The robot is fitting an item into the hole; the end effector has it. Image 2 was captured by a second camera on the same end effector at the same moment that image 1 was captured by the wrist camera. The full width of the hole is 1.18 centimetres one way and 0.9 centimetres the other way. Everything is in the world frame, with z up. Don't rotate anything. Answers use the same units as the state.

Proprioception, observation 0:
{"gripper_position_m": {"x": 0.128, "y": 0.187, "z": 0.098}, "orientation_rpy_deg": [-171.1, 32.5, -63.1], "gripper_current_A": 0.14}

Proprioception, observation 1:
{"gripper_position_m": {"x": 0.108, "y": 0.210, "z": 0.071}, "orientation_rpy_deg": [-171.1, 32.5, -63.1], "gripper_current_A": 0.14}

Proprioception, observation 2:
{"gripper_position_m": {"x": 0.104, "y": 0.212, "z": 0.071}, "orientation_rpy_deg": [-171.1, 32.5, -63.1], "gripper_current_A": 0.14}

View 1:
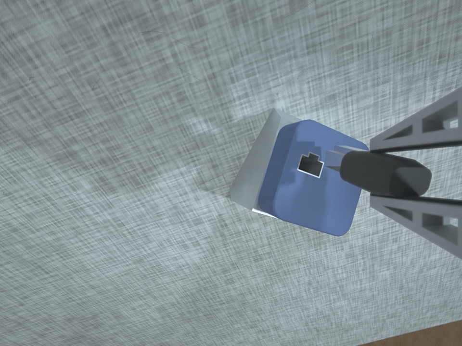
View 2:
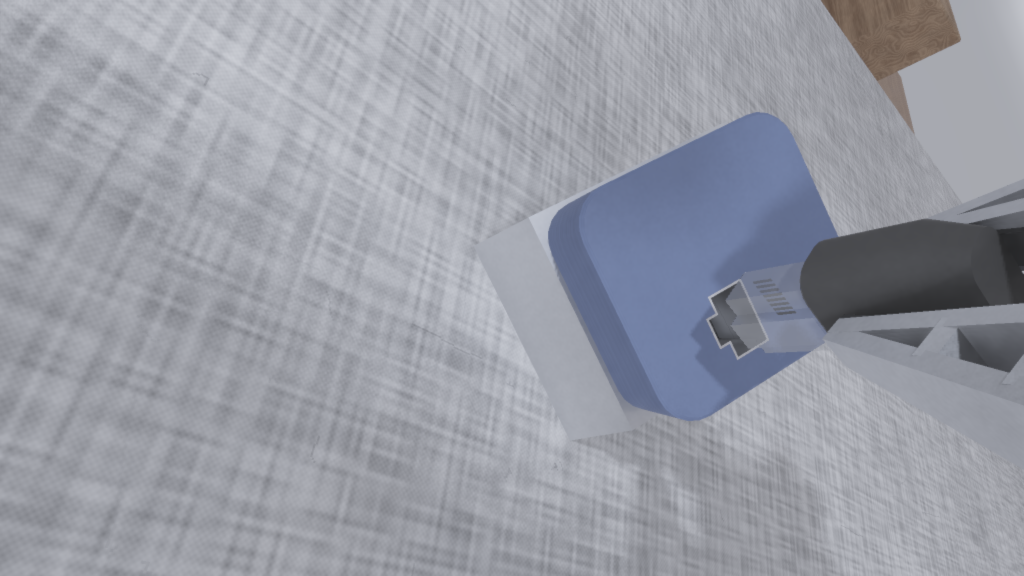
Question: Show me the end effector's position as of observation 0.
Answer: {"x": 0.128, "y": 0.187, "z": 0.098}
